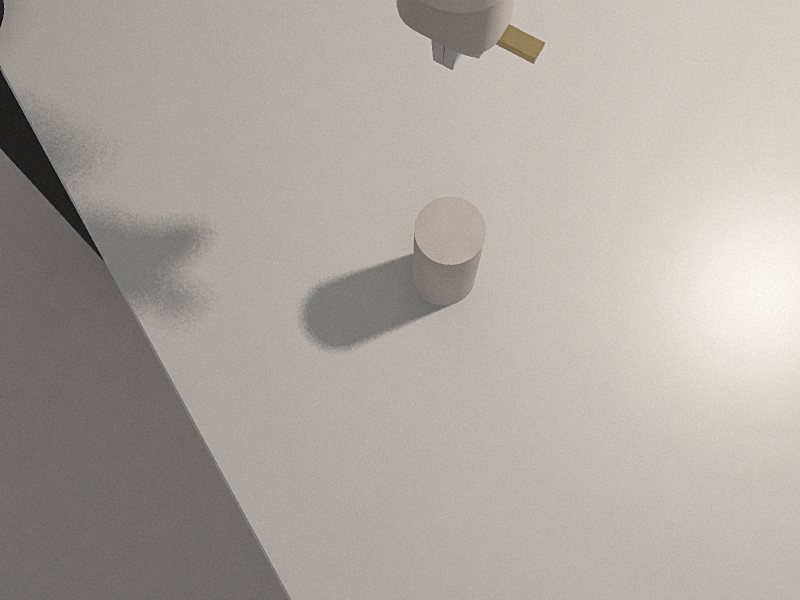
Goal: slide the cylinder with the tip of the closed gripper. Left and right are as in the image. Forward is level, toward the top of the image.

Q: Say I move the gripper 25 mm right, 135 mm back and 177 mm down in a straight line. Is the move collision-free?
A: No.
